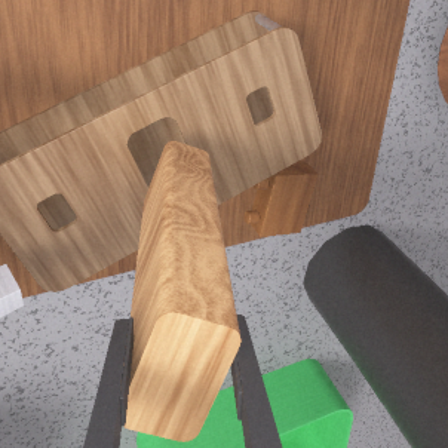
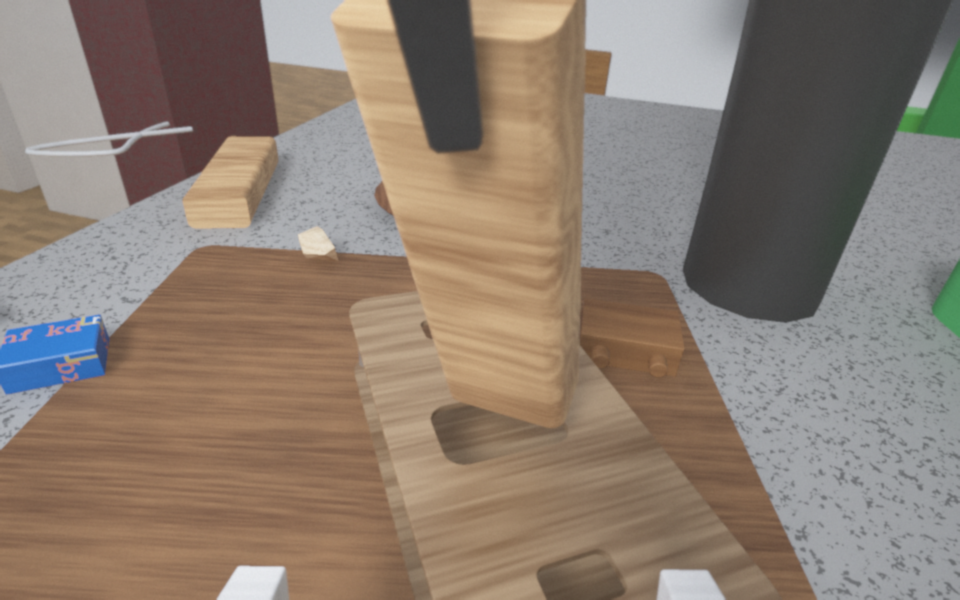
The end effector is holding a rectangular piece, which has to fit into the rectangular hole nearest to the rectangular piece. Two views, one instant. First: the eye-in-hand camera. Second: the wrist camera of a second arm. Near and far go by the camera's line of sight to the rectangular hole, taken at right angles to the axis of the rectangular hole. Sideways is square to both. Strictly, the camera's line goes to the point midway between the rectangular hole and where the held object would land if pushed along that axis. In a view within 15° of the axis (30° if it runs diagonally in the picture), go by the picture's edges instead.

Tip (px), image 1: [176, 180]
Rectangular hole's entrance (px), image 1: [163, 157]
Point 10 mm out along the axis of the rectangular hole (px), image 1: [169, 168]
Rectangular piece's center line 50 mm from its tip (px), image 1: [177, 238]
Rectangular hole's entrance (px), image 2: [499, 423]
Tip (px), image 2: [514, 383]
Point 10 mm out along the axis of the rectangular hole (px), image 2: [501, 400]
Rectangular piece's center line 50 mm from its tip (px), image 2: [498, 276]
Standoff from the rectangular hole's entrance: 15.8 mm
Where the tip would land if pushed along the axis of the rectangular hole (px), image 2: [509, 421]
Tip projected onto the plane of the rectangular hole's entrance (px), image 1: [166, 163]
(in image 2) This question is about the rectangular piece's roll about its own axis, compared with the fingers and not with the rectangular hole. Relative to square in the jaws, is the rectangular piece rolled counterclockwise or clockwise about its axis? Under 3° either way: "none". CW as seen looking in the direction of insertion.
Clockwise
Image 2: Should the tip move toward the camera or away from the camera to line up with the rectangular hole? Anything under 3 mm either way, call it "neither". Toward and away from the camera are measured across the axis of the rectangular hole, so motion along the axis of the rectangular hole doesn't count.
neither
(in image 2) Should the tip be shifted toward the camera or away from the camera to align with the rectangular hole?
Toward
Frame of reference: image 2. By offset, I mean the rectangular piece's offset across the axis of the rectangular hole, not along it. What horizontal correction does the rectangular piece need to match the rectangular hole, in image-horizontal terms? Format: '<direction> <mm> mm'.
left 3.3 mm
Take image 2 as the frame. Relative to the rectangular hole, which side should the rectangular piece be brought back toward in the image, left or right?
Left
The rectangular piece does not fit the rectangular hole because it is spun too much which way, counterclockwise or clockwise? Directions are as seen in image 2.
clockwise
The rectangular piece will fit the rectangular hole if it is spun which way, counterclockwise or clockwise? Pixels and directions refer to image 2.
counterclockwise
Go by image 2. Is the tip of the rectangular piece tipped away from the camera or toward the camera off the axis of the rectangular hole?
Away
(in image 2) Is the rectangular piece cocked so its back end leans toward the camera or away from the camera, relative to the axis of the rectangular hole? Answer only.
Toward
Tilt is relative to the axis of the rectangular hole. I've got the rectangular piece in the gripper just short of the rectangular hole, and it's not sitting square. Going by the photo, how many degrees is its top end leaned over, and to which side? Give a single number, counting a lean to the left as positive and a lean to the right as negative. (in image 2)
8°
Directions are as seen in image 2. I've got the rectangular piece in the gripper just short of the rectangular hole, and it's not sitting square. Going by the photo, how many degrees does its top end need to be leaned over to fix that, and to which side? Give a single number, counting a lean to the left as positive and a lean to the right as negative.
-8°
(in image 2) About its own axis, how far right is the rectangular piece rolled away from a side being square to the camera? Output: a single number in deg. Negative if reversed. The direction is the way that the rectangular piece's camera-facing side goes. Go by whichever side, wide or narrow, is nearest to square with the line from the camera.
-27
